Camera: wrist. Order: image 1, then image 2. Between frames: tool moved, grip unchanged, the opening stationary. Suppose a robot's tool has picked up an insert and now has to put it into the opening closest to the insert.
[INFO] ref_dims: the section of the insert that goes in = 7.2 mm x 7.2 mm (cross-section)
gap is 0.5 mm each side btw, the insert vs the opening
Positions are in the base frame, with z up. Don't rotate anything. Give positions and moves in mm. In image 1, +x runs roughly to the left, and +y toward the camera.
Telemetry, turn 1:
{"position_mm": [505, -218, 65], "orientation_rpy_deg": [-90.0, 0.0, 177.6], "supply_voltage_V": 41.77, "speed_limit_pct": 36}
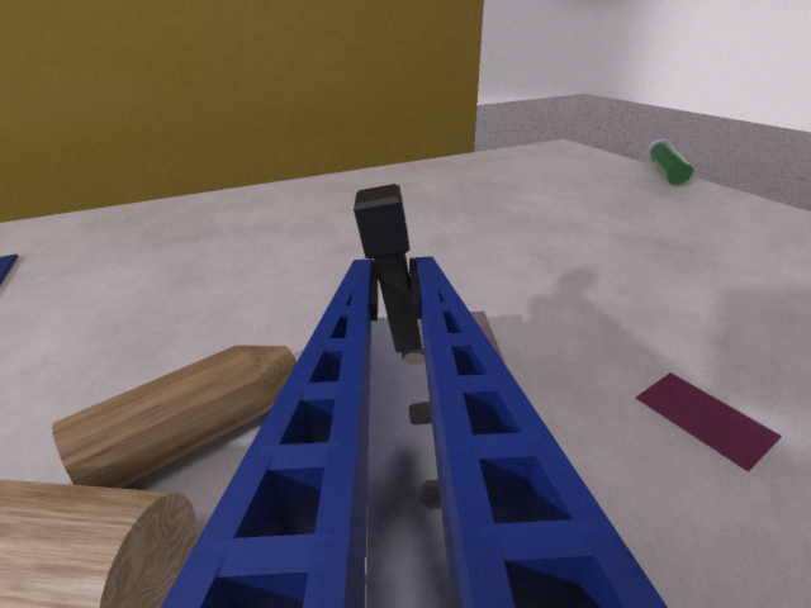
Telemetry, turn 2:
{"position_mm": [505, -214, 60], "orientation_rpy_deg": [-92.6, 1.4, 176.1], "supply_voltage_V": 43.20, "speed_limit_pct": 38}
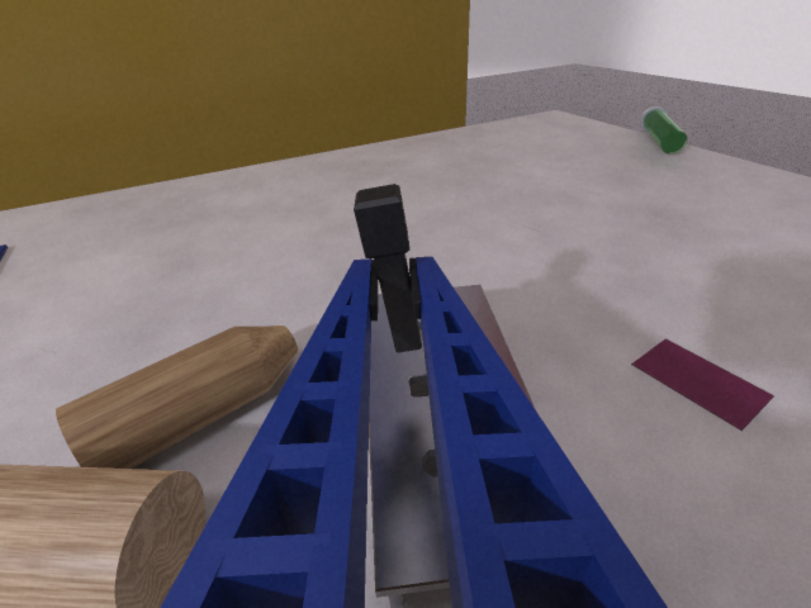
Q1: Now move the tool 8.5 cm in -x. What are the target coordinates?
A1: [420, -214, 60]
